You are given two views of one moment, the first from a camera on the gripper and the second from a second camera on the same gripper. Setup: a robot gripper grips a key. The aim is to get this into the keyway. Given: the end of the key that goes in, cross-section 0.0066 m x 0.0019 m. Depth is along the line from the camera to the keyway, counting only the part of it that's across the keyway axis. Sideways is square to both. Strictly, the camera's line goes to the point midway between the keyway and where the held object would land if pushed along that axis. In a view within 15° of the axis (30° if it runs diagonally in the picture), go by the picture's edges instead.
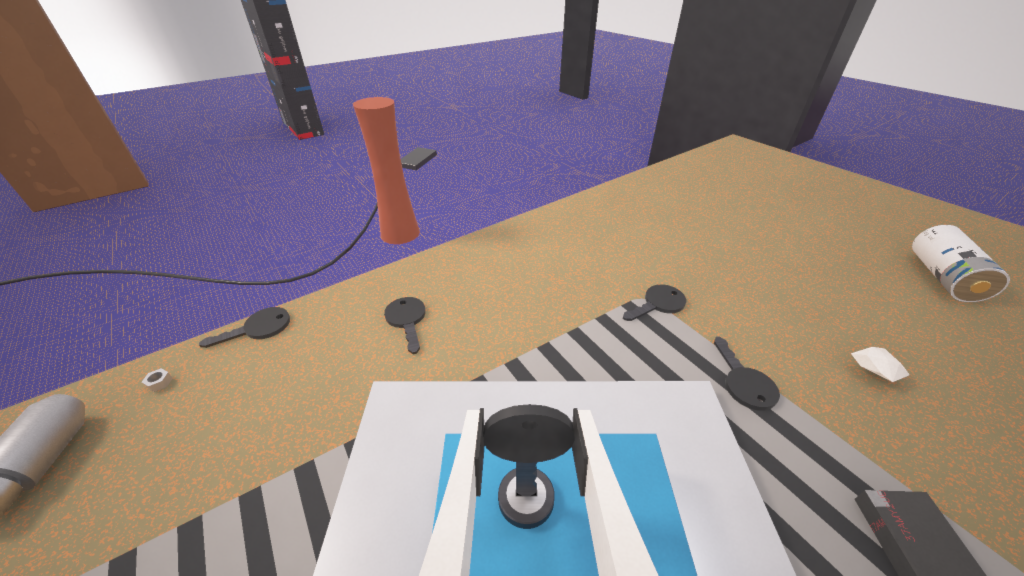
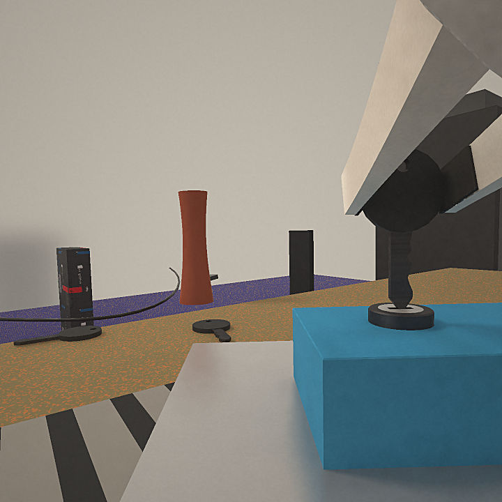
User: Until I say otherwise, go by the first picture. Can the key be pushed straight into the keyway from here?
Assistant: Yes. It's lined up and straight, so guide it straight in.
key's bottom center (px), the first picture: (526, 493)
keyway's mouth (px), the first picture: (526, 493)
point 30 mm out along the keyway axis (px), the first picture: (528, 443)
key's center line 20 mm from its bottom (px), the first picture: (527, 462)
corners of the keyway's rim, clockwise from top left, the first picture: (515, 489), (537, 489), (537, 496), (515, 496)
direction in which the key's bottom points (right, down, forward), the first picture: [0.00, 0.77, 0.64]
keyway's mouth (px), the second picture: (400, 308)
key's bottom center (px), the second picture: (400, 307)
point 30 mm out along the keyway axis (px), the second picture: (400, 206)
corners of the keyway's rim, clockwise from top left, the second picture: (386, 307), (410, 307), (413, 308), (389, 309)
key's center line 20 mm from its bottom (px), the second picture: (400, 240)
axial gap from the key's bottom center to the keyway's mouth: 0.2 mm
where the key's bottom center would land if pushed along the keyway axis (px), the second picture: (400, 308)
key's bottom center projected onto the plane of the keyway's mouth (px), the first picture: (526, 493)
